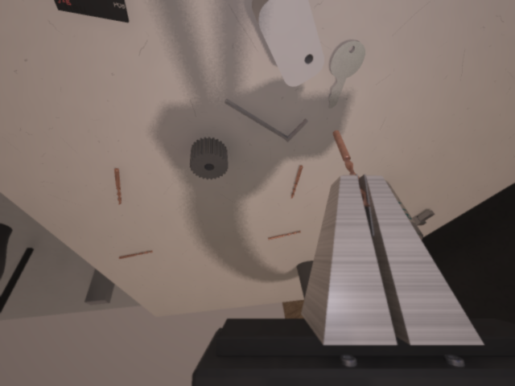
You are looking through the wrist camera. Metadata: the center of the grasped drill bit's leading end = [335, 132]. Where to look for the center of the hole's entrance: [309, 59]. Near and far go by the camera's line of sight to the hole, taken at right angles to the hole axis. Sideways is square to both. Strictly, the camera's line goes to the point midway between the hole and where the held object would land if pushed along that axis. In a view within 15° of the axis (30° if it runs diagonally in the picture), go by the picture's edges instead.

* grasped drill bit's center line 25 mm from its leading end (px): [347, 159]
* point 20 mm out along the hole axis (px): [320, 76]
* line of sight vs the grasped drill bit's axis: 37°
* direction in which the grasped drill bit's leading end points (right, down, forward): [0.00, -0.76, 0.65]
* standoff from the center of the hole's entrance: 26.8 mm
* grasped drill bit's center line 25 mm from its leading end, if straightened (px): [352, 161]
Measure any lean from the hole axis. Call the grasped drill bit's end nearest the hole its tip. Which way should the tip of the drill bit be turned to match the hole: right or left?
Left
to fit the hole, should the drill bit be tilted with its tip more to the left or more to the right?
left
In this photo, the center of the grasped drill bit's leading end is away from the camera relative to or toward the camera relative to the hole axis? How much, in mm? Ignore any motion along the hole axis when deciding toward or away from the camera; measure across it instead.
away, 32.2 mm
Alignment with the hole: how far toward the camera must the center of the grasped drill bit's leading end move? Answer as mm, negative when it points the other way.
+32.2
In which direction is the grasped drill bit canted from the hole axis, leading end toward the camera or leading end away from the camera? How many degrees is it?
away, 8°
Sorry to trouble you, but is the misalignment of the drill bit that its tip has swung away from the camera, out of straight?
Yes
